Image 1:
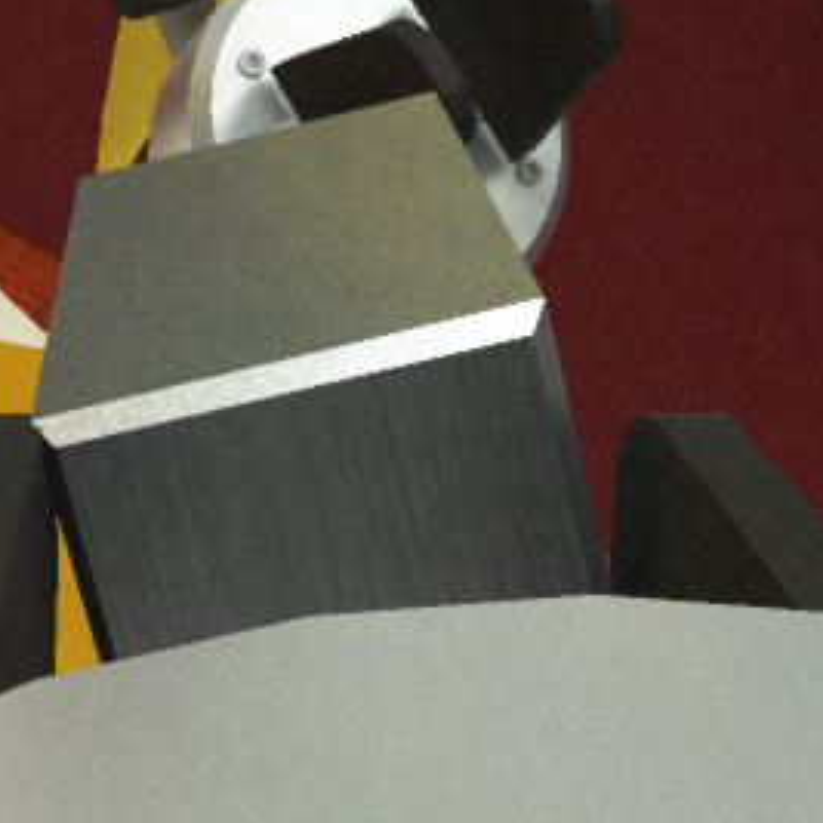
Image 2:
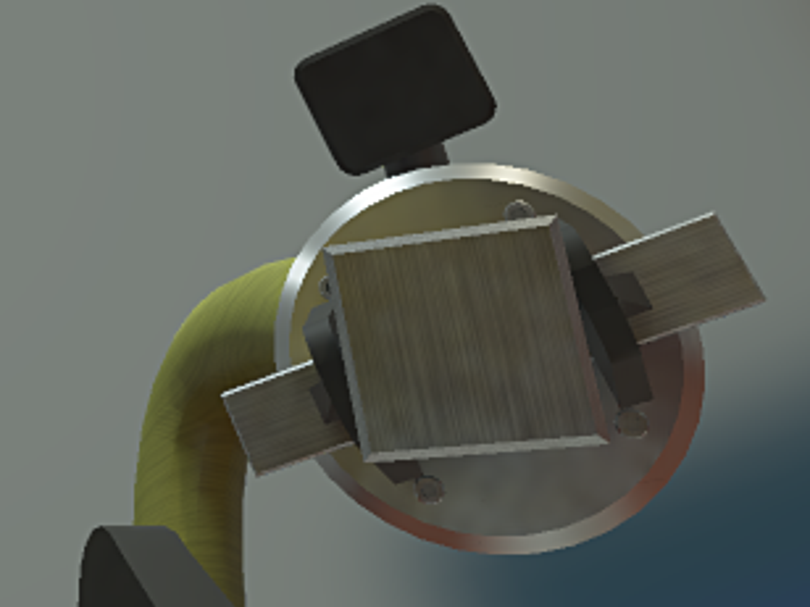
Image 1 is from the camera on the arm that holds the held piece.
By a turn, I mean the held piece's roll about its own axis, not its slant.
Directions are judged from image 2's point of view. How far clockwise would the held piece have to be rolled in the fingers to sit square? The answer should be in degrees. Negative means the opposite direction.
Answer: -14
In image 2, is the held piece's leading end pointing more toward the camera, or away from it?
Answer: toward
